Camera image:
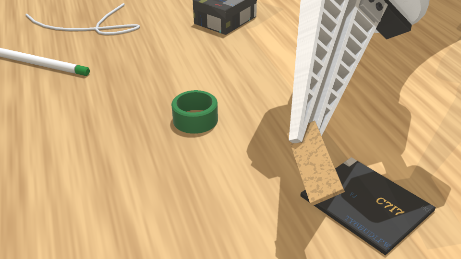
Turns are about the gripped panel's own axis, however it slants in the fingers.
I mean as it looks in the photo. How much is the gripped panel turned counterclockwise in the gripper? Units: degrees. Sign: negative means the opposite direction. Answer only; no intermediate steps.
-20
